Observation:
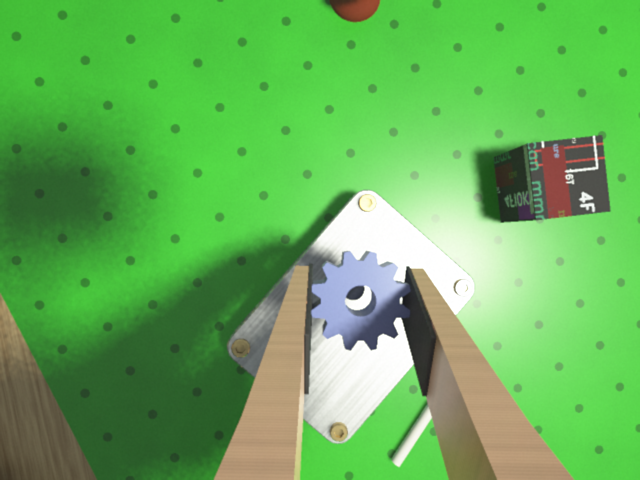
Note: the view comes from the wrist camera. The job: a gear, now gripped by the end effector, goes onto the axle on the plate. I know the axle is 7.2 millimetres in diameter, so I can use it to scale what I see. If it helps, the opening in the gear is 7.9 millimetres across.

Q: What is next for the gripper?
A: Swing the gear's rear end 3 degrees to the right, pivoting on its leading end. Shift the gear 0.8 mm to the right. Then slide it straight on.
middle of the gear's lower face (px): [356, 295]
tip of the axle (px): [353, 289]
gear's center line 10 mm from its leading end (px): [360, 300]
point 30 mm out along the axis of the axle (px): [368, 304]
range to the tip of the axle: 13.6 cm
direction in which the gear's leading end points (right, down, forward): [0.00, 0.00, 1.00]

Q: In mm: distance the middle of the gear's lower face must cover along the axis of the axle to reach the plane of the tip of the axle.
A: Can't tell exactly when looking along the axis: roughly 6 to 21 mm. A look from the side would help.
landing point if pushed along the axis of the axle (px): [350, 289]
